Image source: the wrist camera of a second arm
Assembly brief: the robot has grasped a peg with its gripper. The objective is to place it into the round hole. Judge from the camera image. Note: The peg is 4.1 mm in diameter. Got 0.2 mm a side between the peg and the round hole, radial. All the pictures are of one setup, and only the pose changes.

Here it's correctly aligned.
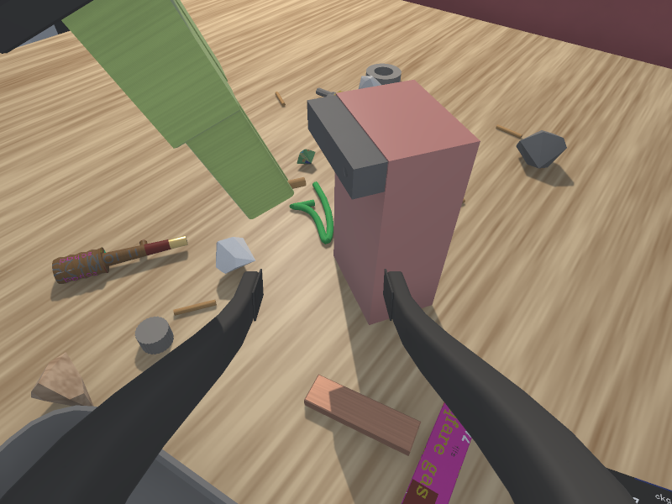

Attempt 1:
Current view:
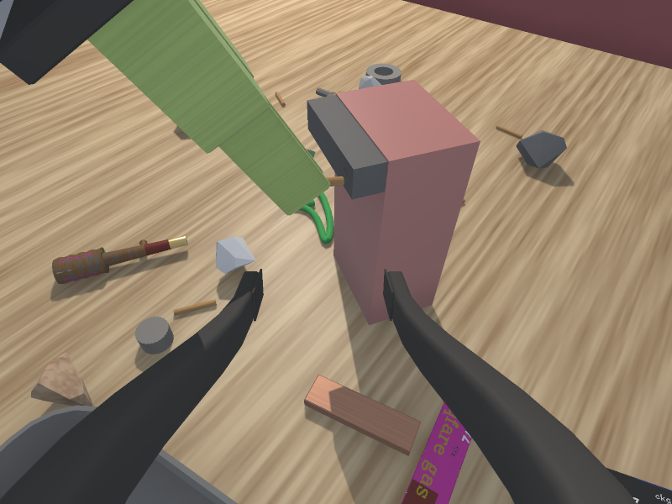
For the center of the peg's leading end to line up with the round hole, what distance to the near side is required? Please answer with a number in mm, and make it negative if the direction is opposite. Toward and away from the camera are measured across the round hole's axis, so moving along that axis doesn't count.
-5.8
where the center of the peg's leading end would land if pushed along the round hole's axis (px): (351, 179)

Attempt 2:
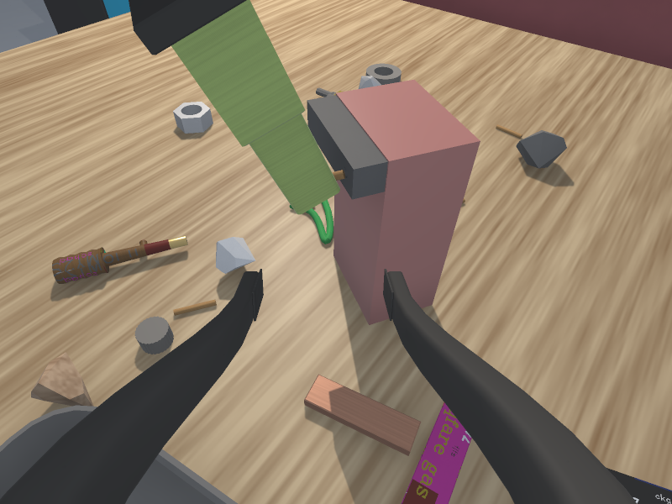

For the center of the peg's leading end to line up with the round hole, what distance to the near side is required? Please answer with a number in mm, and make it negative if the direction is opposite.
-0.9
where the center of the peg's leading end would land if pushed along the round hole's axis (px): (346, 173)

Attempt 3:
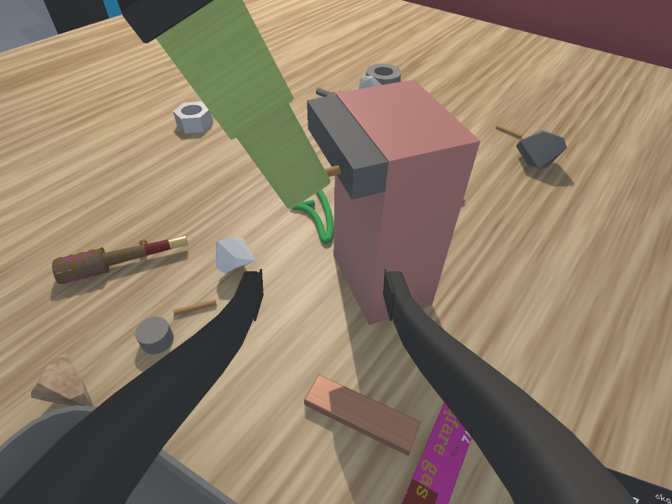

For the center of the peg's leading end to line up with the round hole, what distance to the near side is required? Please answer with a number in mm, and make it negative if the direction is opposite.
2.2
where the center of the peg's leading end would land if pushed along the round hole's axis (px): (343, 168)

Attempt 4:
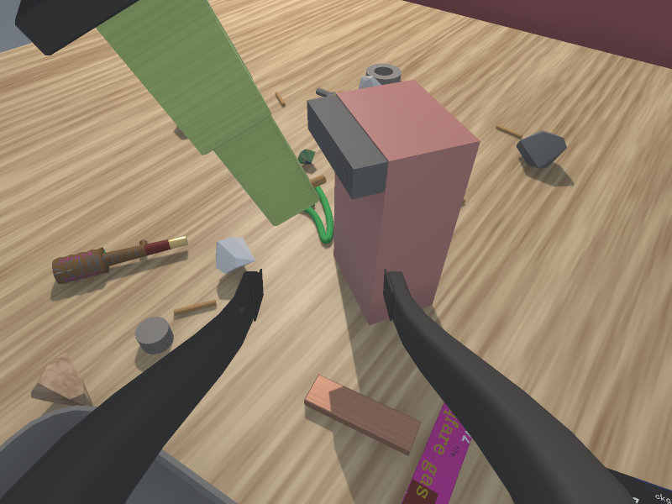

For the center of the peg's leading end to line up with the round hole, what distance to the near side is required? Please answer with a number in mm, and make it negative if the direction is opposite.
-4.1
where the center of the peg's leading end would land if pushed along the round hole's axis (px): (348, 173)

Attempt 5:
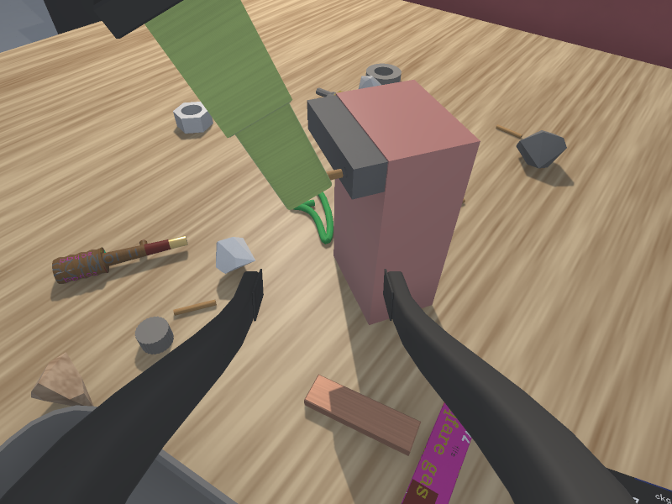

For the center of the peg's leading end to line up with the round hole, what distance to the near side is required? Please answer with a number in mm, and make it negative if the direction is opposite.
-0.1
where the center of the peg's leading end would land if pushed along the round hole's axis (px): (345, 172)

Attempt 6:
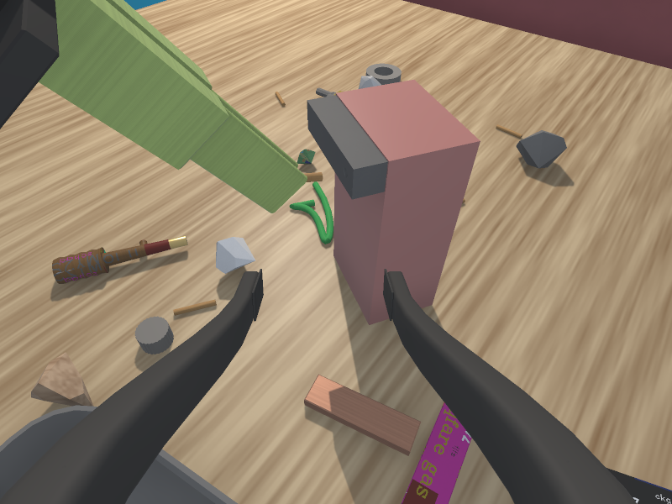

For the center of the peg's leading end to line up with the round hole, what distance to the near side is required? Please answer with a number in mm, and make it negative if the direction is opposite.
1.4
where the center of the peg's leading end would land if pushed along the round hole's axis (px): (344, 171)
